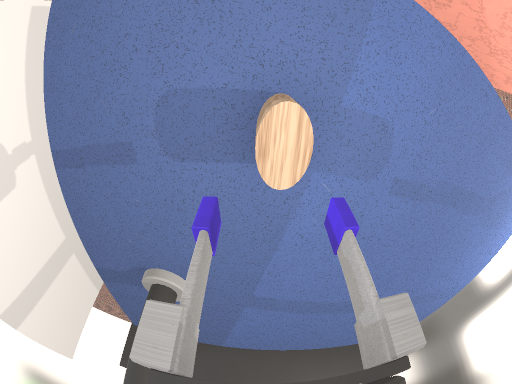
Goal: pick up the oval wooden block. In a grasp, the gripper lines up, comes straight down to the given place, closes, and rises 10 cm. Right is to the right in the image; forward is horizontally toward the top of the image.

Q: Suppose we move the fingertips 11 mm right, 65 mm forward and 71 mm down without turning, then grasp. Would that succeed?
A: No

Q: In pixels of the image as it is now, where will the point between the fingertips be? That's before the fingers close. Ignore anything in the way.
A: (285, 88)

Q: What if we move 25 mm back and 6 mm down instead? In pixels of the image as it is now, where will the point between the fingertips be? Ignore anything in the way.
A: (272, 232)

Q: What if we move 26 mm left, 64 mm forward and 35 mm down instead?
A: (232, 93)

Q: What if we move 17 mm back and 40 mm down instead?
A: (270, 195)

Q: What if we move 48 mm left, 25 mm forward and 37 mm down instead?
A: (205, 150)
